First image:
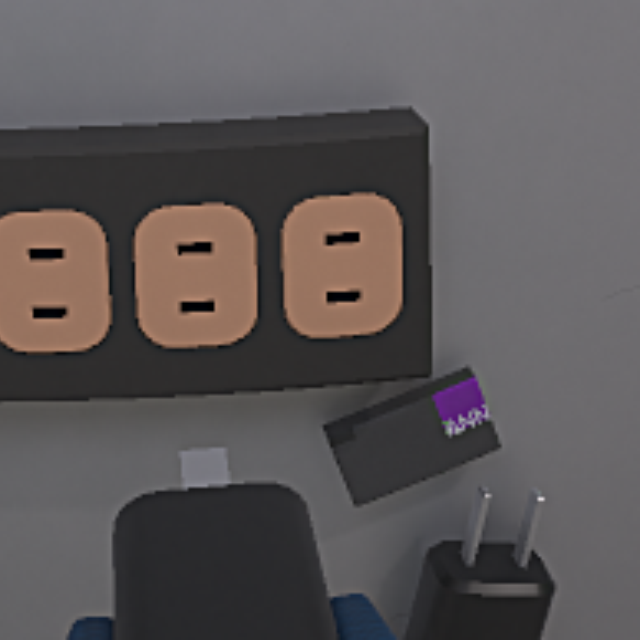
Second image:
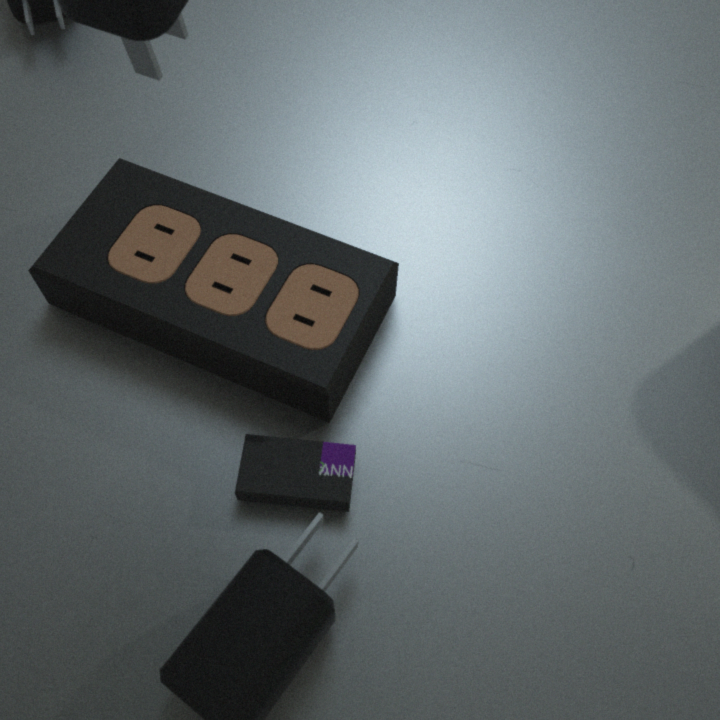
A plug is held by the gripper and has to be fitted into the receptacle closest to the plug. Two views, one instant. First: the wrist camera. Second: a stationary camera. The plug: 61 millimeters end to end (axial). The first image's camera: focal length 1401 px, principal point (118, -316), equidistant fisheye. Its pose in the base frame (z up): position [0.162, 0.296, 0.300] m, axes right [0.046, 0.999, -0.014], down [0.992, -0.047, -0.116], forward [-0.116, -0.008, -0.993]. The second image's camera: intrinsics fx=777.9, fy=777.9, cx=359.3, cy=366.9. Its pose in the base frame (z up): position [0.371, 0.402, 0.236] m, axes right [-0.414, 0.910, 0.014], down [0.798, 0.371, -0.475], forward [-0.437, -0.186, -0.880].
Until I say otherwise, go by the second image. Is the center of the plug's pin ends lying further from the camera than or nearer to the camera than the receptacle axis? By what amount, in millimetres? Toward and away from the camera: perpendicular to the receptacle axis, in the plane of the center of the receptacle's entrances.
nearer, 2 mm

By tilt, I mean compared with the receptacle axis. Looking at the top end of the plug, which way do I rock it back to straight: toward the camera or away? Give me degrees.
Away from the camera, 6°

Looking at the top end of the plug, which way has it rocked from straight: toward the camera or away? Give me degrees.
Toward the camera, 6°
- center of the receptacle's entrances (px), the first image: (196, 277)
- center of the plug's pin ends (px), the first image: (205, 488)
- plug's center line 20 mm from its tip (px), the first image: (214, 569)
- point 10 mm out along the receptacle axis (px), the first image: (198, 292)
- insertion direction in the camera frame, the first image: [0.01, 0.12, 0.99]
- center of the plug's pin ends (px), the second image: (162, 54)
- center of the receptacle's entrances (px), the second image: (231, 273)
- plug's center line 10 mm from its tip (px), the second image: (150, 21)
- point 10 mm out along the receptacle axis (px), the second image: (227, 255)
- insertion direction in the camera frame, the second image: [-0.01, 0.48, 0.88]
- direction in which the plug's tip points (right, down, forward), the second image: [0.03, 0.36, 0.93]
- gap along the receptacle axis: 90 mm
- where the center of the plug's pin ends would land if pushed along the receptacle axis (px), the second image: (219, 280)
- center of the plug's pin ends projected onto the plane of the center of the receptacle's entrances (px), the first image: (185, 297)
